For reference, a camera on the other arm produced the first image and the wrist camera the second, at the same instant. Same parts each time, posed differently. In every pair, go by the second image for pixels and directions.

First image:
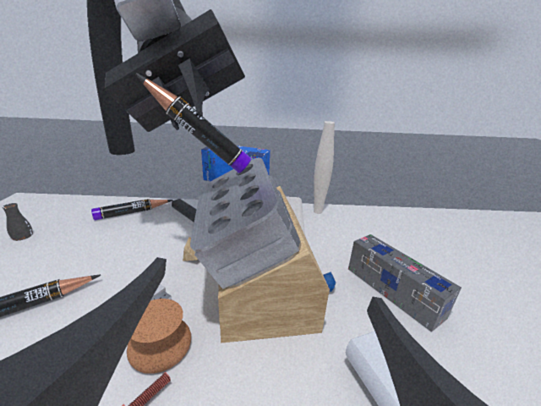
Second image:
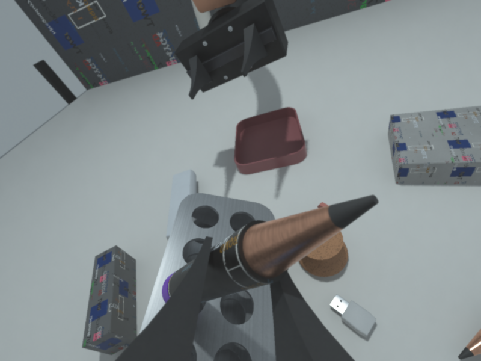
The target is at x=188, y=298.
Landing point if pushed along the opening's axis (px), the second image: x=178, y=297
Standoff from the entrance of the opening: 1.24 cm

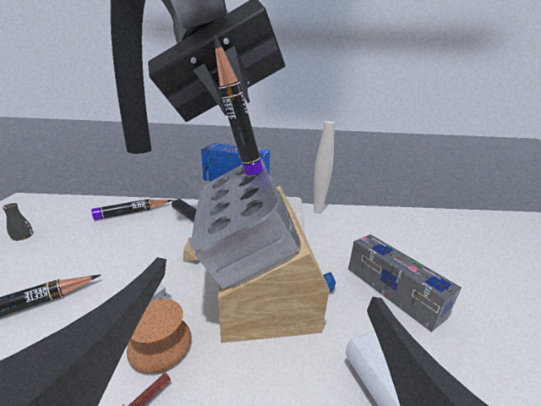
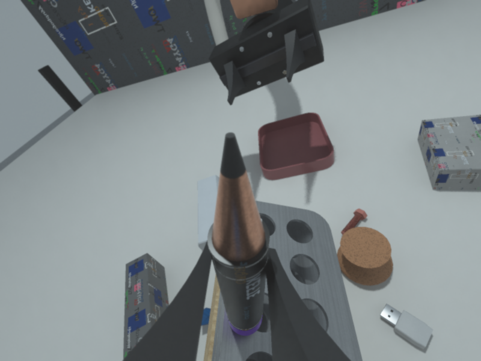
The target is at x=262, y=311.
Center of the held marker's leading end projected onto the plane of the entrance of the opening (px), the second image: x=244, y=317
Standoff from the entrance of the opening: 0.20 cm
